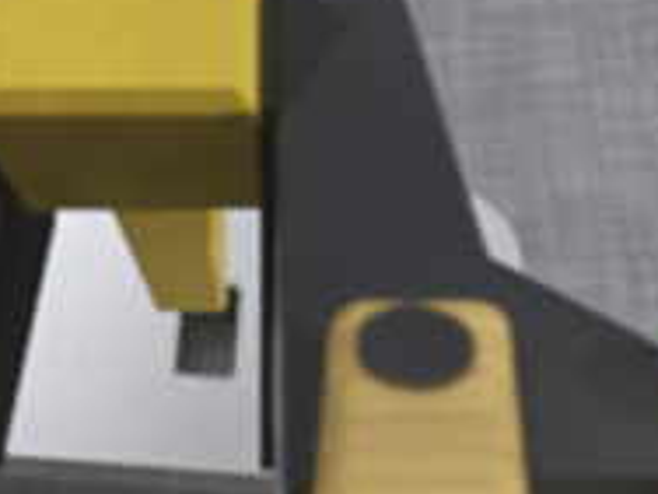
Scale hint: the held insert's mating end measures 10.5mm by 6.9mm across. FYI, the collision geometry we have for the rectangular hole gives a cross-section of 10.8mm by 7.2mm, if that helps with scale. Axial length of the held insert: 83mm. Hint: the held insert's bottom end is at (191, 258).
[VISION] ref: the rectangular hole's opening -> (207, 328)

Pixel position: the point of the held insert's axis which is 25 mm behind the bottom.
(177, 205)

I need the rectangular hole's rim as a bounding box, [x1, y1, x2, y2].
[173, 280, 240, 376]

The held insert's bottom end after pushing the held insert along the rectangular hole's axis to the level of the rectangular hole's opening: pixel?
(206, 335)

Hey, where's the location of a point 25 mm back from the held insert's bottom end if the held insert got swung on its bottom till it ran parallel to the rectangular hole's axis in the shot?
(177, 188)

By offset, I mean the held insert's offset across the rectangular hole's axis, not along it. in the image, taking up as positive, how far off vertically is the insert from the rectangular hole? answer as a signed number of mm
-0.9 mm

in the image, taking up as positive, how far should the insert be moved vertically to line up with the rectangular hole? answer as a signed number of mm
+0.9 mm

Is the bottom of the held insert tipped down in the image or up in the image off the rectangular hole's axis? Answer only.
up

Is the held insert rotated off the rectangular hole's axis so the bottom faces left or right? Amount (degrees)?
0°

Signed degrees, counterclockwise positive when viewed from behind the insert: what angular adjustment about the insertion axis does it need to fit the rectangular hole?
-4
